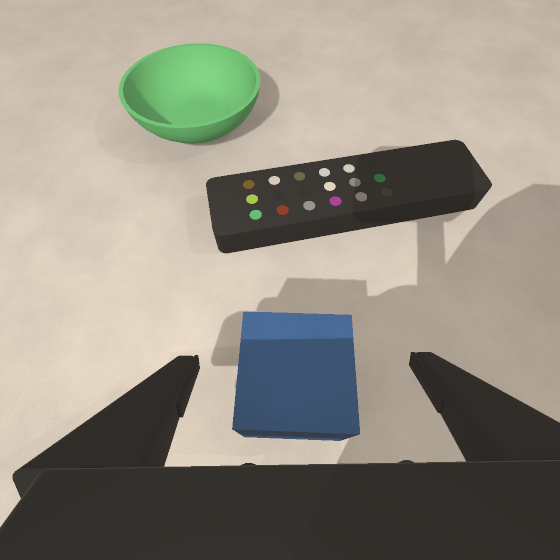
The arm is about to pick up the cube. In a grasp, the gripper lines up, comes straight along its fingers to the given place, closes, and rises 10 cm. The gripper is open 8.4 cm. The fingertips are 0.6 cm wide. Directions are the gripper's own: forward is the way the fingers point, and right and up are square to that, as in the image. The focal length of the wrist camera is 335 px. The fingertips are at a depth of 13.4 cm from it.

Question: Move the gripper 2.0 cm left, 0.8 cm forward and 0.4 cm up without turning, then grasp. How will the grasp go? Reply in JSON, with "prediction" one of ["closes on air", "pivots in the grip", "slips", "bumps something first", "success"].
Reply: {"prediction": "success"}

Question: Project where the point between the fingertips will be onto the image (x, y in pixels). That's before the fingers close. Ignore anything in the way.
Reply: [255, 340]
